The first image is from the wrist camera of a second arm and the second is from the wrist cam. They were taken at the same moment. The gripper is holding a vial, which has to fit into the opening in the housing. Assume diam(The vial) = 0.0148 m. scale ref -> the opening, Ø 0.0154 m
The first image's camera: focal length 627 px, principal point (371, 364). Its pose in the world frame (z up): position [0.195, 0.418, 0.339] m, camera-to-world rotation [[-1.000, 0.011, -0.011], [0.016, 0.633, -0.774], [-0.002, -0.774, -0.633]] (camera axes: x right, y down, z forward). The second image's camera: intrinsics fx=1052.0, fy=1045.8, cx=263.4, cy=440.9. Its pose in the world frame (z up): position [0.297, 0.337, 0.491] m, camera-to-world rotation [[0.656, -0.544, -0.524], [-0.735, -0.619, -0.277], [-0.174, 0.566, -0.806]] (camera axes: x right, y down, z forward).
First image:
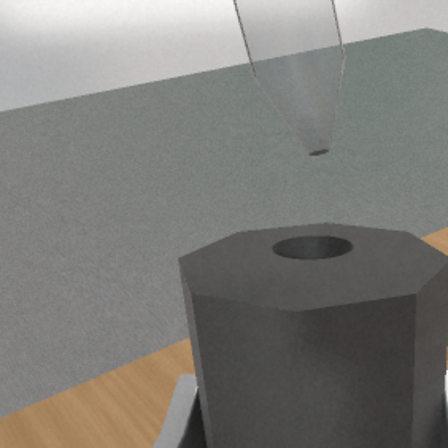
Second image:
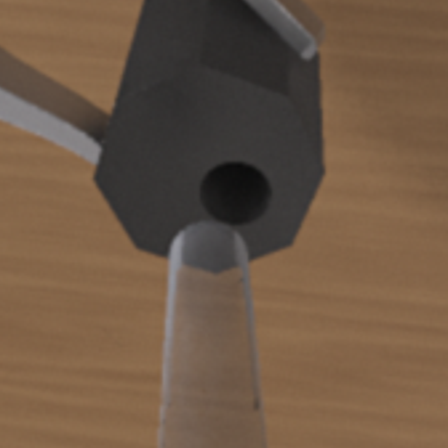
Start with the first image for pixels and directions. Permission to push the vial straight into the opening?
No. Swing the vial's back end 11° right and 3° farther from the camera, pivoting on its tip. Shift the vial 2.0 mm left and 4.4 mm farther from the camera. Then guide it straight in.
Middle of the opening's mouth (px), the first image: (312, 246)
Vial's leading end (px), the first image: (319, 152)
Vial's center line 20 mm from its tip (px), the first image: (288, 20)
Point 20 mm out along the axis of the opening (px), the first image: (307, 134)
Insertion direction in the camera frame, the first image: [0.00, 0.89, 0.46]
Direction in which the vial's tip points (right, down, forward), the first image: [0.19, 0.83, 0.52]
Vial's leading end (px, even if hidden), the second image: (208, 233)
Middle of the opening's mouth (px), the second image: (235, 194)
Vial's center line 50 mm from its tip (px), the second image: (210, 345)
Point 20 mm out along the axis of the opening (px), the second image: (231, 244)
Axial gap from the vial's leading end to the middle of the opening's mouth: 17.7 mm
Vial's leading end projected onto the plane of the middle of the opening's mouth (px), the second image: (213, 189)
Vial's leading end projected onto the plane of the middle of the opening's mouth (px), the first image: (323, 253)
